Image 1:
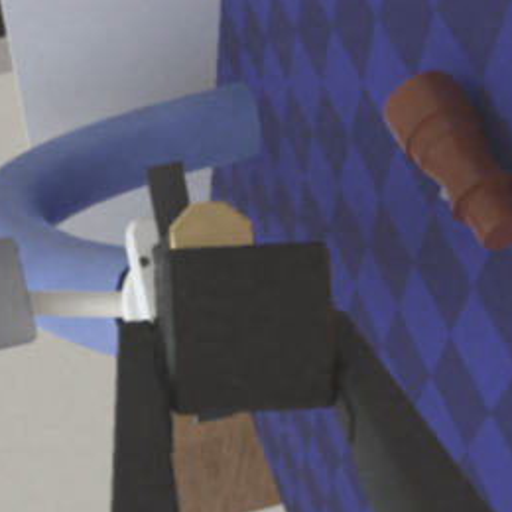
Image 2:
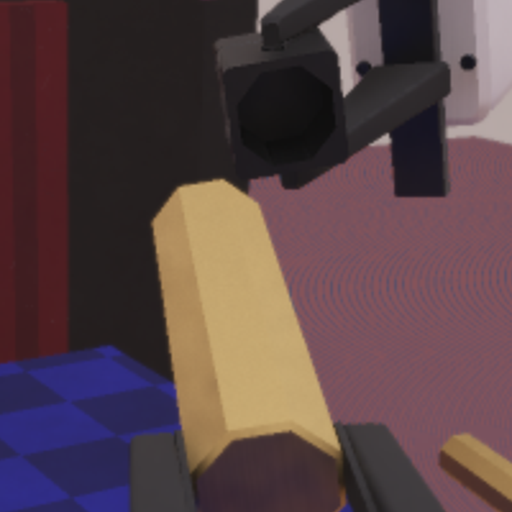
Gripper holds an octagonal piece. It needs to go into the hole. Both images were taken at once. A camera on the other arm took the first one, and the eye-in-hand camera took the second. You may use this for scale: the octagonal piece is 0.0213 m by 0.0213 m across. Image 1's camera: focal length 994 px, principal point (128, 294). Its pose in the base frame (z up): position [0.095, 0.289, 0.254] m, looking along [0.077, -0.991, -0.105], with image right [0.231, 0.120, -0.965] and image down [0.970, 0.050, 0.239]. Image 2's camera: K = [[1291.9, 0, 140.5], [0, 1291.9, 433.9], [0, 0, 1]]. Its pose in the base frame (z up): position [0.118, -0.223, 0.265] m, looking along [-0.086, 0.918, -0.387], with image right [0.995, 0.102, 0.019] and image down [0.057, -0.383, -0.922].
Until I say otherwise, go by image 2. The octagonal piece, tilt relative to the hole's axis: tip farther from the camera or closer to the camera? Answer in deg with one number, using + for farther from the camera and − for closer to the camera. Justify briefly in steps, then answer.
If it were straight, the octagonal piece would be seen about 19° from end-on
It's seen about 23° from end-on
Its tail end leans 23 - 19 = 4° farther from the camera, so its tip points closer to the camera
Answer: -4
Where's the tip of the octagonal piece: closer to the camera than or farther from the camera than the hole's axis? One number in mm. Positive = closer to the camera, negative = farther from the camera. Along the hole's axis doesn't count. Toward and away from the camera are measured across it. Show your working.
Tip at (207, 231), hole at (286, 116)
Gap along the axis ≈ 60.1 mm
Pushed straight in, it lands at (194, 152)
Its miss has a component of 4.2 px farther from the camera
Scale that way ≈ 4.08 px/mm
Offset = 4.2 / 4.08 = 1.0 mm
Answer: -1.0
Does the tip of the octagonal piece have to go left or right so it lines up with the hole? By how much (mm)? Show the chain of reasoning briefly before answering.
Tip at (207, 231), hole at (286, 116)
Gap along the axis ≈ 60.1 mm
Pushed straight in, it lands at (194, 152)
Its miss has a component of 98.8 px left
Scale that way ≈ 4.19 px/mm
Offset = 98.8 / 4.19 = 23.6 mm
Answer: Right, 23.6 mm
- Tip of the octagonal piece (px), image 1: (211, 241)
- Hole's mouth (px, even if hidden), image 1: (224, 329)
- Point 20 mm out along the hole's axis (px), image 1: (214, 329)
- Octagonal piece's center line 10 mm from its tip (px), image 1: (210, 245)
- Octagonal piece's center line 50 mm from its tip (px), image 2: (234, 346)
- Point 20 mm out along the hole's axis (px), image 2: (296, 138)
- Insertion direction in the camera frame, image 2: [-0.01, -0.46, 0.89]
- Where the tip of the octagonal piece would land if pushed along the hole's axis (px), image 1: (241, 213)
